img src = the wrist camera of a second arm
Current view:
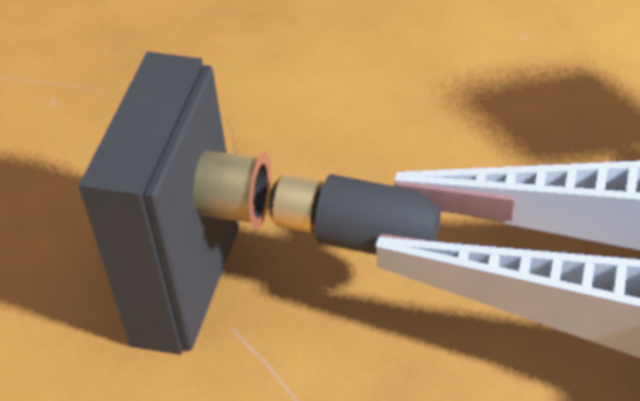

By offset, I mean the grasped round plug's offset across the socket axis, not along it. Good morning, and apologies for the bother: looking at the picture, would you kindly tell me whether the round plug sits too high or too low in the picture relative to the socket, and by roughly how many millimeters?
Too low, by 1.4 mm

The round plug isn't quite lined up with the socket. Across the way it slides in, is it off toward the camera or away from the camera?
away

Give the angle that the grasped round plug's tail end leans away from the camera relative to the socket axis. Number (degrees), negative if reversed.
-1

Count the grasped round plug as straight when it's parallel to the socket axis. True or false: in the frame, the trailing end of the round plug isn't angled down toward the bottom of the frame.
False

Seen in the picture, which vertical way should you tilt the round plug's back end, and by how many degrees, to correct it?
Up, 3°

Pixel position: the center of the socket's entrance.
(260, 191)

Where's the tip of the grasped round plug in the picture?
(273, 198)

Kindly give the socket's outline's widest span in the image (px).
55

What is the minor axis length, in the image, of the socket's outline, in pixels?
14

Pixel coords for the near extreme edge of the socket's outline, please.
(253, 190)

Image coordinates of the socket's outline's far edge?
(267, 192)

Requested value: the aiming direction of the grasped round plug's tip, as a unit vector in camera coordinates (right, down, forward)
[-0.97, -0.22, 0.13]

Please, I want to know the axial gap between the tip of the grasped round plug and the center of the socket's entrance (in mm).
2.0

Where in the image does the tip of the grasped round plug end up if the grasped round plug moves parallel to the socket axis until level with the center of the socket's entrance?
(266, 197)

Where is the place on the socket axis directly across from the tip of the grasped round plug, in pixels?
(268, 192)
